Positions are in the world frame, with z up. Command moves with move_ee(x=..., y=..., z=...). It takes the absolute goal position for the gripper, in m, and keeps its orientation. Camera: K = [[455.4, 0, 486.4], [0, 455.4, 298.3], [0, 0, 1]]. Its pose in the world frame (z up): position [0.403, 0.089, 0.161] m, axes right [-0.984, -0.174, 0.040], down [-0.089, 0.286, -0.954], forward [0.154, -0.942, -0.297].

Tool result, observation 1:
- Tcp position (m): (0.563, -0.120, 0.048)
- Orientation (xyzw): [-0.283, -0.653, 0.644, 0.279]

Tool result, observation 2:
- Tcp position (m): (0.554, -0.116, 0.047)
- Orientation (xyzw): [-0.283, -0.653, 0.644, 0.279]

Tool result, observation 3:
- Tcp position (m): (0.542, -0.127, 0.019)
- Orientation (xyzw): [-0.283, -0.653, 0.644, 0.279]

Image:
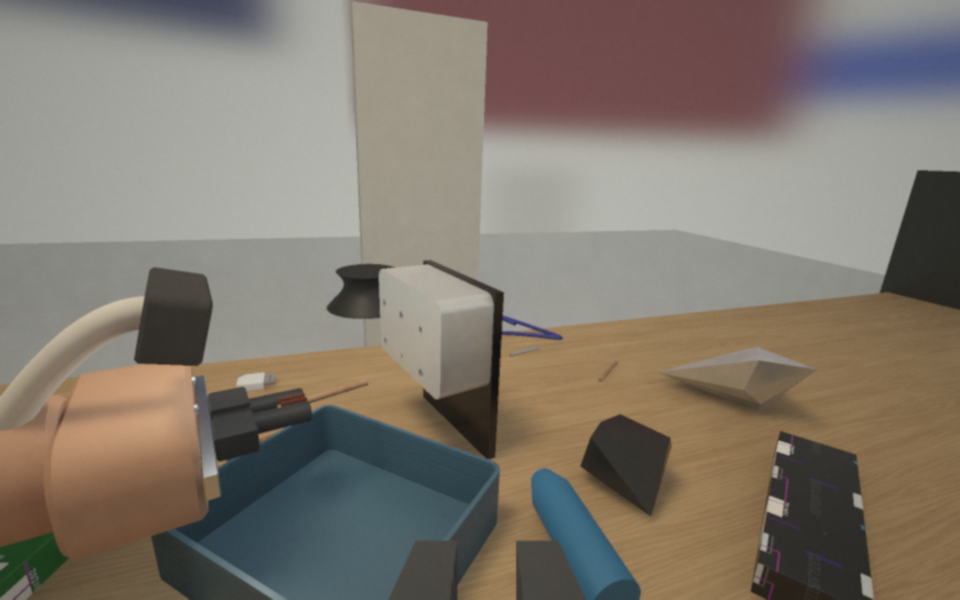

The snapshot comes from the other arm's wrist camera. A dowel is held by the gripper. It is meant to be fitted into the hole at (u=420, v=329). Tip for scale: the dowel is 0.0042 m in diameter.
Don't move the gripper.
move_ee(x=0.542, y=-0.127, z=0.019)
